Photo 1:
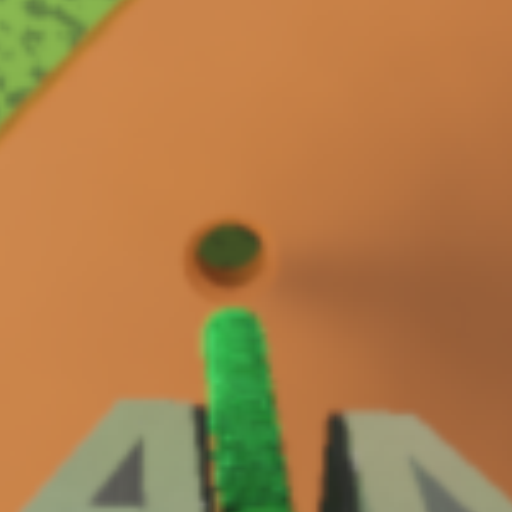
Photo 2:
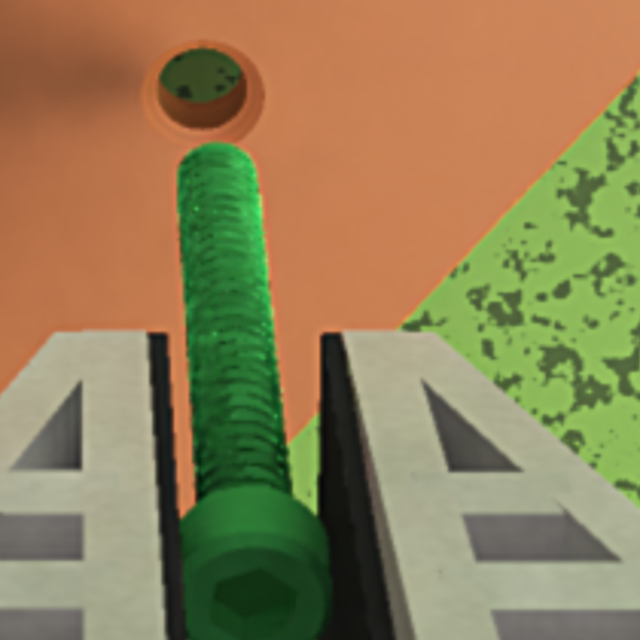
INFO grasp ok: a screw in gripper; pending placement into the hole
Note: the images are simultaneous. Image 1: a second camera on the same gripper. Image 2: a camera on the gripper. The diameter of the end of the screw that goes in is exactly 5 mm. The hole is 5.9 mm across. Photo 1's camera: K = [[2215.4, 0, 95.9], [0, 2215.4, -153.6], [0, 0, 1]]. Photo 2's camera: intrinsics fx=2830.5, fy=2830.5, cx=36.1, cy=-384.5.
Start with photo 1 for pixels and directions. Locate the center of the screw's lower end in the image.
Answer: (233, 334)

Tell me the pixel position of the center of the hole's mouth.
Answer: (231, 261)

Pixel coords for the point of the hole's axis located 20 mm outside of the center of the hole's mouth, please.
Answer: (244, 372)

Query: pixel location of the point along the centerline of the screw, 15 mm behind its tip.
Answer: (244, 421)

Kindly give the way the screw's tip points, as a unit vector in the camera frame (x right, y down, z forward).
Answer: [0.01, -0.19, 0.98]

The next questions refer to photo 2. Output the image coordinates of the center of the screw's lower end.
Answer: (216, 175)

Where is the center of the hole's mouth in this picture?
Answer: (202, 96)

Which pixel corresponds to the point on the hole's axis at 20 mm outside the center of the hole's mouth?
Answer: (216, 258)

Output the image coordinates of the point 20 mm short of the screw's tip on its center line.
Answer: (233, 371)

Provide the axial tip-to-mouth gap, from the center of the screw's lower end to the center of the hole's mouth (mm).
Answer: 11.9

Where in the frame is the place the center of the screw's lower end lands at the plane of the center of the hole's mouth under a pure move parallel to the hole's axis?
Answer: (207, 84)

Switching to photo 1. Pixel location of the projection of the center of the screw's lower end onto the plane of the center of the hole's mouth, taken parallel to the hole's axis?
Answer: (226, 270)

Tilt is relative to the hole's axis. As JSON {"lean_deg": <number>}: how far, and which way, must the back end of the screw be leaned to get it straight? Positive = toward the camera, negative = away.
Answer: {"lean_deg": -2}

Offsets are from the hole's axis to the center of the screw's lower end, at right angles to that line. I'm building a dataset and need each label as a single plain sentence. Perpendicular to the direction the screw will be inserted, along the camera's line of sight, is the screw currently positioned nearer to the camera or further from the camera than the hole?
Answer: It is positioned further from the camera.

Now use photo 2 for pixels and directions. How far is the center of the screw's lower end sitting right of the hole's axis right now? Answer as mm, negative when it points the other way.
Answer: 0.4
